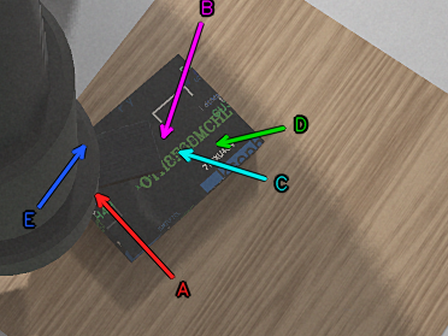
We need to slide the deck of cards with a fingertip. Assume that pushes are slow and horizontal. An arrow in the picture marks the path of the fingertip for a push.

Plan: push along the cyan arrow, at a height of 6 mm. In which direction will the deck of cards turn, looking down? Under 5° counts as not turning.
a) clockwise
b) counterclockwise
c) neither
b
